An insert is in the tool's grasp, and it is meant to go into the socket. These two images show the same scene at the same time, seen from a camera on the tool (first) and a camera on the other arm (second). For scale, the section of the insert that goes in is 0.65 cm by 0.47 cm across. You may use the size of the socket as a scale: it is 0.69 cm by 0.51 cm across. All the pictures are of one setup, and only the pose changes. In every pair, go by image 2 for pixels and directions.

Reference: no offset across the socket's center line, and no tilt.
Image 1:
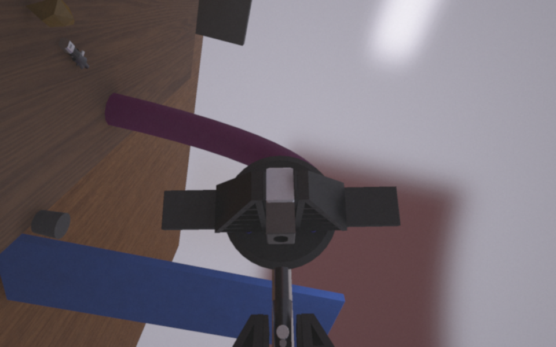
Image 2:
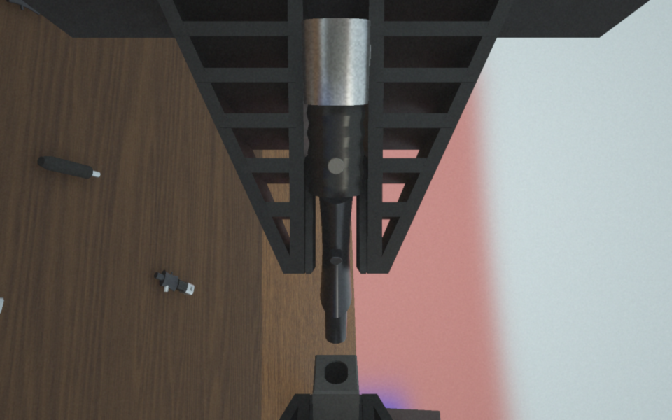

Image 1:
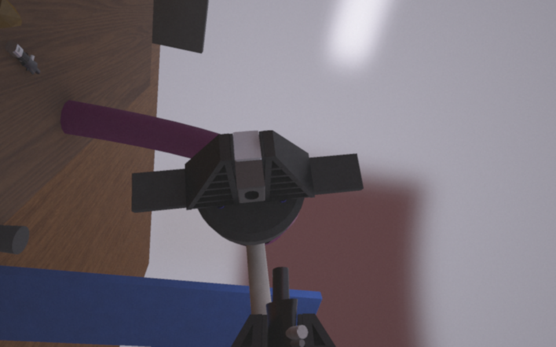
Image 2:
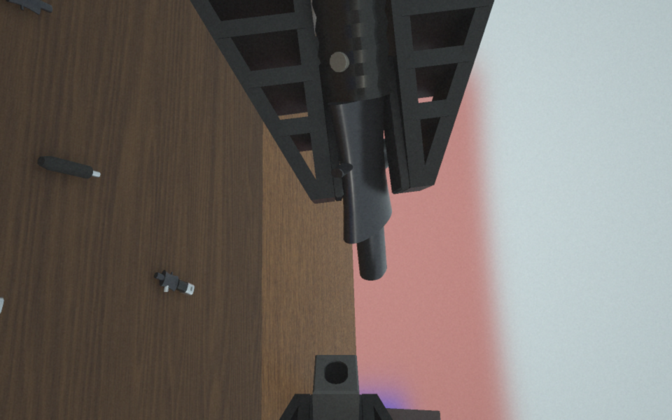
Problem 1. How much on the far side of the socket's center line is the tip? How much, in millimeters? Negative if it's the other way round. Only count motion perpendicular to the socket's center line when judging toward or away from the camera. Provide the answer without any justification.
-2.6
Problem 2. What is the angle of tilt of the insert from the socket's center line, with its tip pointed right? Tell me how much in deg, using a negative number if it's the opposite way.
6
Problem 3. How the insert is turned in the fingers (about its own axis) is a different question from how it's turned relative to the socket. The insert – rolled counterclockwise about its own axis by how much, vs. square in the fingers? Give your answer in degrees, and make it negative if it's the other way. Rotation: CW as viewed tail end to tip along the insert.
-29
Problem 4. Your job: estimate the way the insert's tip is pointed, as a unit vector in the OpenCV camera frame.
[0.11, 0.92, 0.37]
